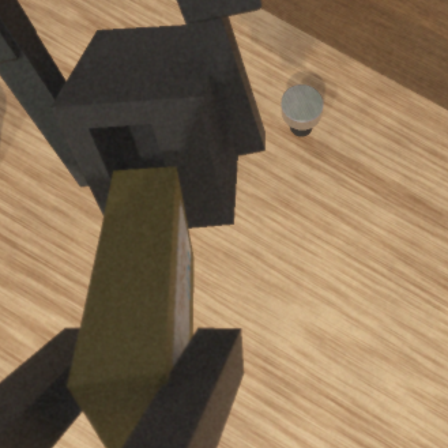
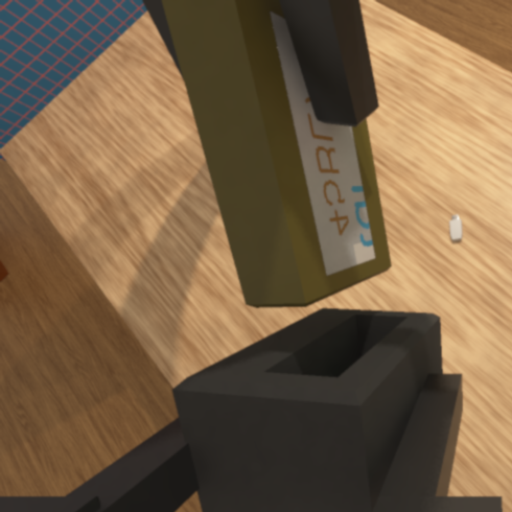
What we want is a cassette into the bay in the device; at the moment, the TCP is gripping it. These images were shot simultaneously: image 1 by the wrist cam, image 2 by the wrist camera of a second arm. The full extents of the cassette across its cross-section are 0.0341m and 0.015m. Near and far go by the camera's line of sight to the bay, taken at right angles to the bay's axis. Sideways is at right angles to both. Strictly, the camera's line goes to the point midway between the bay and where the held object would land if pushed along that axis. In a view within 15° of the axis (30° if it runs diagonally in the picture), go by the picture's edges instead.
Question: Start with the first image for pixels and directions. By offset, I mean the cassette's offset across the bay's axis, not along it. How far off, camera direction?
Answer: 1 mm too far from the camera.
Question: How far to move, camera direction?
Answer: 1 mm toward the camera.
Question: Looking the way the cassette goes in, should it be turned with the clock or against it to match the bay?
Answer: Against it
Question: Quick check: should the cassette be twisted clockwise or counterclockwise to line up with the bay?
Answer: counterclockwise
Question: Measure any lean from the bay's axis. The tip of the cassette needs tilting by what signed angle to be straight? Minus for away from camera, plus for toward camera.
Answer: +3°
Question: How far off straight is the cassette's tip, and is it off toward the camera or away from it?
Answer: 3°, away from the camera
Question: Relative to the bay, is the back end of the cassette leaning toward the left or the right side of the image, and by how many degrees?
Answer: Toward the right side, 5 degrees
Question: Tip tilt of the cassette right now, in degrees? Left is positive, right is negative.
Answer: +5°
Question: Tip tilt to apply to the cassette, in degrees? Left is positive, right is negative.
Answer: -5°
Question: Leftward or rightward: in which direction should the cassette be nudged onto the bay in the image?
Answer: Leftward
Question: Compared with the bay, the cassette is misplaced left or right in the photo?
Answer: Right
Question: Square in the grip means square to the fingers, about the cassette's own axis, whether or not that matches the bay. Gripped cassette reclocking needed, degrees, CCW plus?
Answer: +5°
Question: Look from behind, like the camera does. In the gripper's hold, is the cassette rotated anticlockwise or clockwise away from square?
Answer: It's rotated clockwise by 5 degrees.
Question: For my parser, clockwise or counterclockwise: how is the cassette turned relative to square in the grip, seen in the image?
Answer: clockwise
